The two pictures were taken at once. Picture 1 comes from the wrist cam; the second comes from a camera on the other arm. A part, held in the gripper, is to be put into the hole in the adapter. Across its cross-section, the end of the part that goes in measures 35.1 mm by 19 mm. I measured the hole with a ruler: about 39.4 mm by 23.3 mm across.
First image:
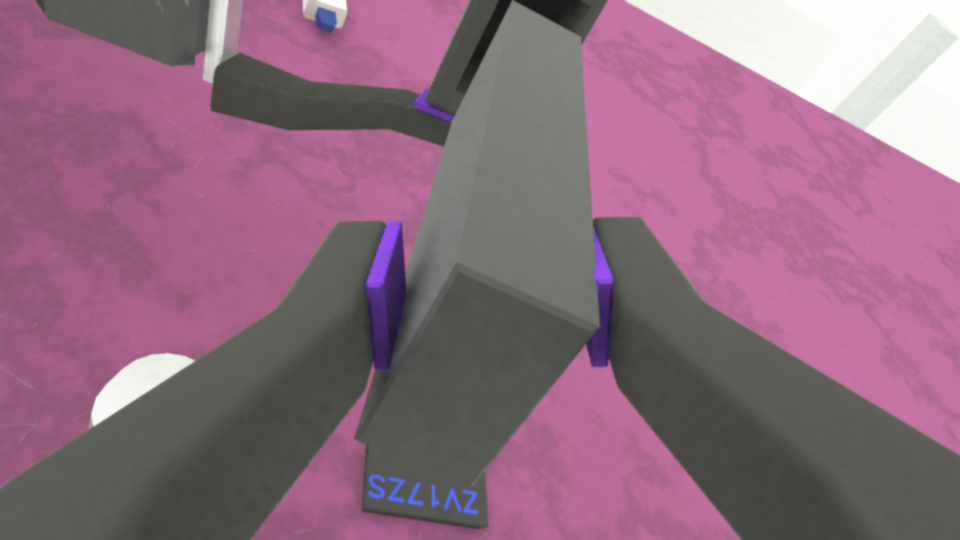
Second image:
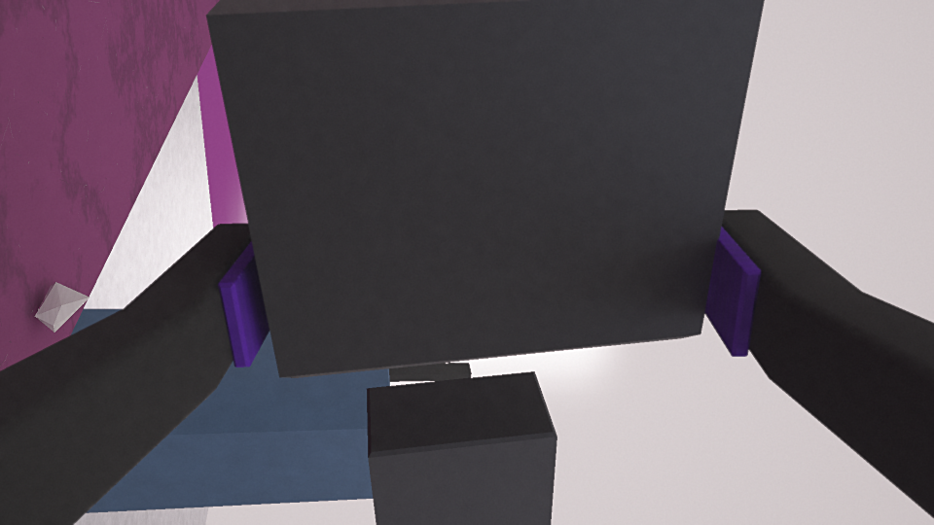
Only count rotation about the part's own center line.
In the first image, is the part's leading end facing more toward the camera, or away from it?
Away
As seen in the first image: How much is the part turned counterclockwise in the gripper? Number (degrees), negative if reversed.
-27
